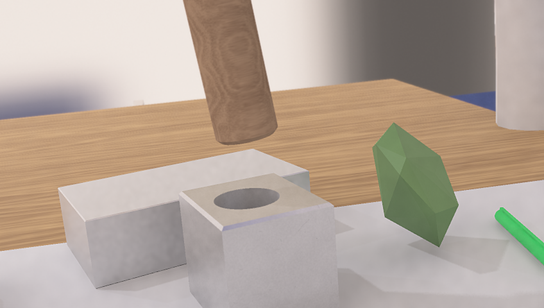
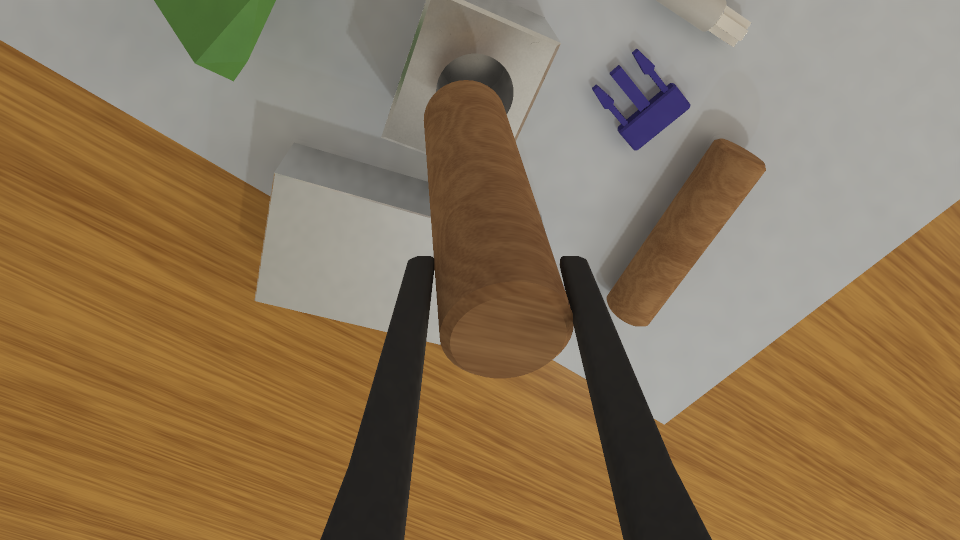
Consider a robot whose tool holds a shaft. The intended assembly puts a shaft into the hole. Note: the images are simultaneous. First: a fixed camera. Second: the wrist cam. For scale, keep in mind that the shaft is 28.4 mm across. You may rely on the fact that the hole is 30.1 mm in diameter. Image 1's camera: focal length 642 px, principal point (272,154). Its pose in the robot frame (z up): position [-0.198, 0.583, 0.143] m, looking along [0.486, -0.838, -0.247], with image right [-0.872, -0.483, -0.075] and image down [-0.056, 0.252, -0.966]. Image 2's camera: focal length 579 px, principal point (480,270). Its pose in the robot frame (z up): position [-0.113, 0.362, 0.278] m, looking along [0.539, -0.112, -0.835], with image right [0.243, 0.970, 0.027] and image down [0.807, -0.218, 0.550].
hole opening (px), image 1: (246,198)
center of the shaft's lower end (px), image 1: (247,137)
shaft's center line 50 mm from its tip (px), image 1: (222,25)
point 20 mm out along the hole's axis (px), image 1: (242,155)
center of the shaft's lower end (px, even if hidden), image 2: (464,117)
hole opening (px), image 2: (474,93)
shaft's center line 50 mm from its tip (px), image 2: (479,194)
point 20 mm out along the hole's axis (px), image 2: (475,110)
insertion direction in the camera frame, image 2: [-0.03, -0.55, 0.84]
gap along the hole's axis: 27.5 mm
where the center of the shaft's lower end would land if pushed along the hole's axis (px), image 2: (464,94)
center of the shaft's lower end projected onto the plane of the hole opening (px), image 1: (252,195)

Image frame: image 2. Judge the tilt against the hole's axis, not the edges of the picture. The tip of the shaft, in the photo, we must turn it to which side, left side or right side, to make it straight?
right

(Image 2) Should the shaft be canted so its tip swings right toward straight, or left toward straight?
Right

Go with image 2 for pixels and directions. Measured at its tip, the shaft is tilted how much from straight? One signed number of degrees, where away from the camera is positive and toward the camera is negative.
-6.3°

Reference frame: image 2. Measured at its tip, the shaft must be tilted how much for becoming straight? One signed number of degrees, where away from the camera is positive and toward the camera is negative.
+6.3°
